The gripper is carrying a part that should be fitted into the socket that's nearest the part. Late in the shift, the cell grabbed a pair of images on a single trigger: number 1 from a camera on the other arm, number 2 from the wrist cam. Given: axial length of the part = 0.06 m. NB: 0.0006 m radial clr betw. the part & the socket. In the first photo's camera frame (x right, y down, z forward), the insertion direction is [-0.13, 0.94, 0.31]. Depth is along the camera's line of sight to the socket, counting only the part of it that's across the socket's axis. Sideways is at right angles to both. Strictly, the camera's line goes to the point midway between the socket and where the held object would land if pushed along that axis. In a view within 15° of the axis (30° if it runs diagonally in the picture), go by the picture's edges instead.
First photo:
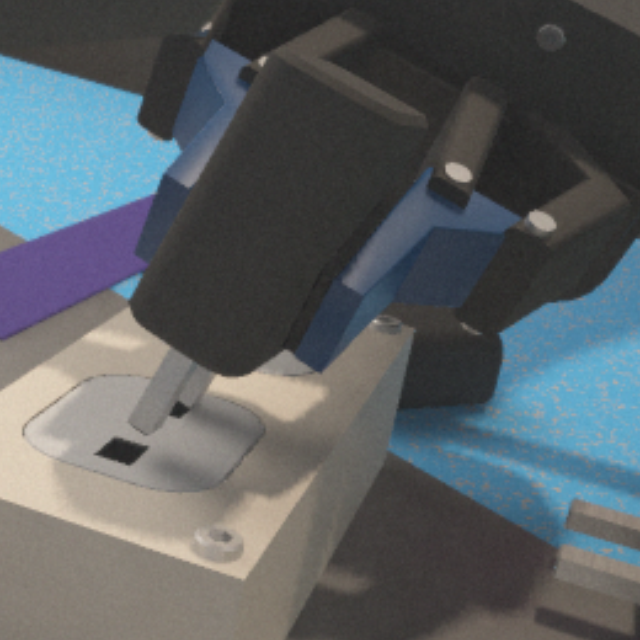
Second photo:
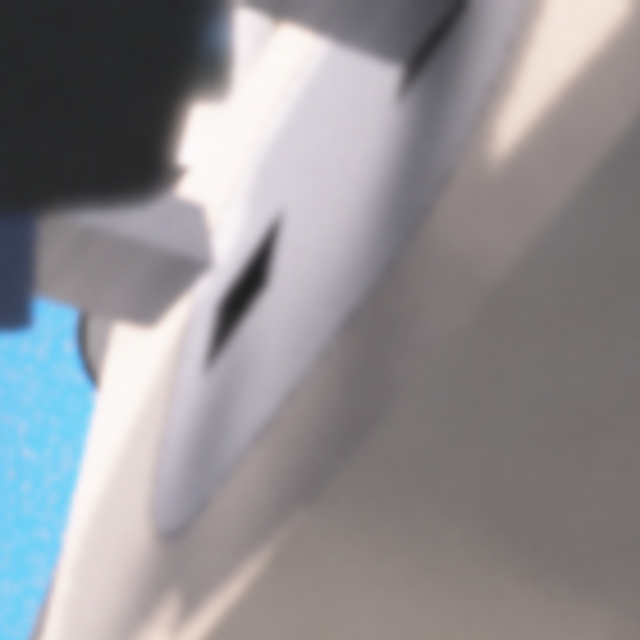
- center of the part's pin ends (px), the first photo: (164, 413)
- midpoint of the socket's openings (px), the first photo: (148, 427)
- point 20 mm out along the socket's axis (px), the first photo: (166, 311)
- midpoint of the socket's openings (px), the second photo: (336, 159)
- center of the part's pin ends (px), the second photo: (304, 141)
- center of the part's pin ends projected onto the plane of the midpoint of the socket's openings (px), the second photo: (346, 163)
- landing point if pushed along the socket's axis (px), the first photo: (162, 427)
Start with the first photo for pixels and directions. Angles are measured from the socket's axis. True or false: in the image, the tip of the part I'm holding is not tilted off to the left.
False
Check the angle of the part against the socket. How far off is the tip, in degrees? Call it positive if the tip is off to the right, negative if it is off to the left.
-20°
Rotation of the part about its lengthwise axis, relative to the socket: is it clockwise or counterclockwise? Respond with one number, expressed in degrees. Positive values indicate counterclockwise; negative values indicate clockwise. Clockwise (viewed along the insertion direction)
0
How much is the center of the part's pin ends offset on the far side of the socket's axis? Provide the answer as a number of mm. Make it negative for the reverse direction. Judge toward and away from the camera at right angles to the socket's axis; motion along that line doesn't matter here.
1.0
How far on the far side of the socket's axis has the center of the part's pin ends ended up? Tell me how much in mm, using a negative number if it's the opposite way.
1.0
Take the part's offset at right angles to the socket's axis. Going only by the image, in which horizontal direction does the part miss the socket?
Rightward
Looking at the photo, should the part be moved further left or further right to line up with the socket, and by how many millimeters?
Further left, 2.2 mm
